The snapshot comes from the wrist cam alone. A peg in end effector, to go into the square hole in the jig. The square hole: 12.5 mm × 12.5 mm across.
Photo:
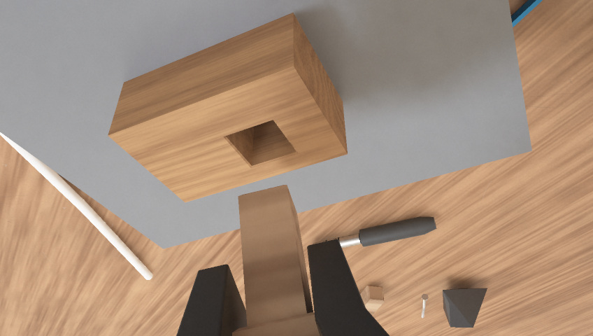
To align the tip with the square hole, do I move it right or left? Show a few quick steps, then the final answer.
Tip at (268, 202), square hole at (261, 145)
Gap along the axis ≈ 14.1 mm
Pushed straight in, it lands at (269, 154)
Its miss has a component of 8.2 px right
Scale that way ≈ 4.15 px/mm
Offset = 8.2 / 4.15 = 2.0 mm
Answer: left
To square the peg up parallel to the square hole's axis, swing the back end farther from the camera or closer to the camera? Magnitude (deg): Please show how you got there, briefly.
If it were straight, the peg would be seen about 56° from end-on
It's seen about 52° from end-on
Its back end leans 56 - 52 = 4° closer to the camera, so its tip points farther from the camera
Answer: farther, 4°
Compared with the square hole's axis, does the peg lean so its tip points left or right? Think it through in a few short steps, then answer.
Tip at (268, 202)
30 mm back along its center line: (283, 328)
If it were straight, that would be at (264, 333)
The difference has a component of 18.8 px right
At about 5.31 px/mm, that's 18.8 / 5.31 = 3.5 mm
Its back end leans asin(3.5 / 30) = 7° that way, so its tip points left
Answer: left
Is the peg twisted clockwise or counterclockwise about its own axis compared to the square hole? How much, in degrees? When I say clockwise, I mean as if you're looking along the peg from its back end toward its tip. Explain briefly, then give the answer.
Across its tip, its midline runs from (248, 206) to (288, 197)
Matched to the square hole, that would run from (250, 209) to (286, 194)
So it's rolled about 14° clockwise
Answer: clockwise, 14°
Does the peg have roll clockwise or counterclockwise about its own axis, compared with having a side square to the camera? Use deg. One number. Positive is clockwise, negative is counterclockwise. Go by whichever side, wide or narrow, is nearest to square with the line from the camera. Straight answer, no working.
-10
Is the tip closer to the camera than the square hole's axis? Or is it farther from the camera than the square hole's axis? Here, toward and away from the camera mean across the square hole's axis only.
farther
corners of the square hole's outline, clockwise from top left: (225, 137), (273, 121), (296, 153), (251, 167)
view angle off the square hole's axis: 49°
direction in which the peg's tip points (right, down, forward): [-0.13, -0.74, 0.66]
